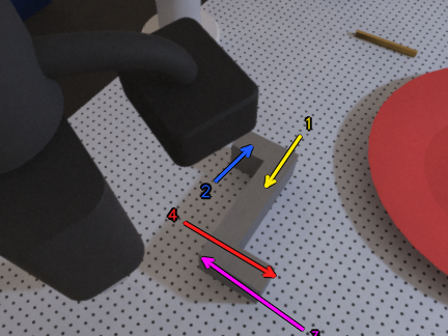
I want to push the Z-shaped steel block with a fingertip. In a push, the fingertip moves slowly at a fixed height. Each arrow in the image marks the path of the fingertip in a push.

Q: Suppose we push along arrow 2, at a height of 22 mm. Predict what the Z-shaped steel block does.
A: It slides, and turns clockwise by about 10° (seen from above).
